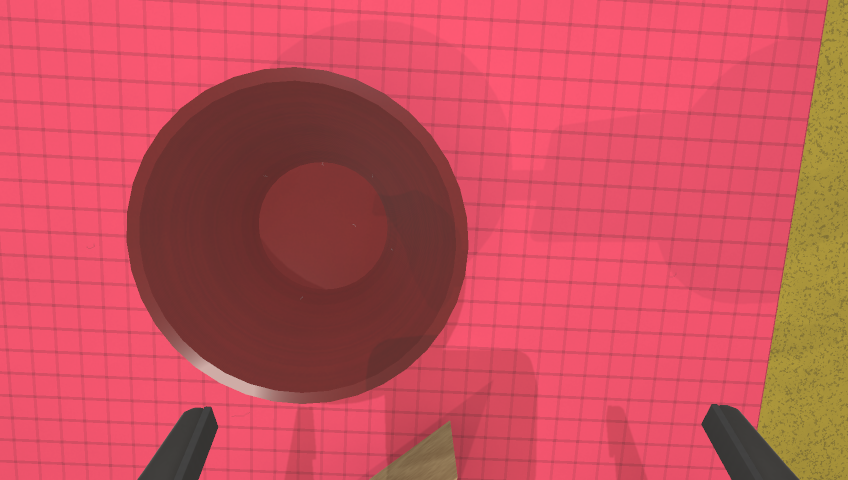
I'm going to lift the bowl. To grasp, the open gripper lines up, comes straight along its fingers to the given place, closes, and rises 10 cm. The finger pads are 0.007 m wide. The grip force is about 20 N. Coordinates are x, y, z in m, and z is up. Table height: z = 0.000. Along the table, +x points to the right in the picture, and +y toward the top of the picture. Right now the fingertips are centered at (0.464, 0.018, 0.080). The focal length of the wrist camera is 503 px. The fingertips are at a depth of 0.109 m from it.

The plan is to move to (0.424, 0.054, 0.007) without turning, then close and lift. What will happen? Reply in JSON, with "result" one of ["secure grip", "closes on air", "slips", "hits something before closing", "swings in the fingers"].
{"result": "secure grip"}
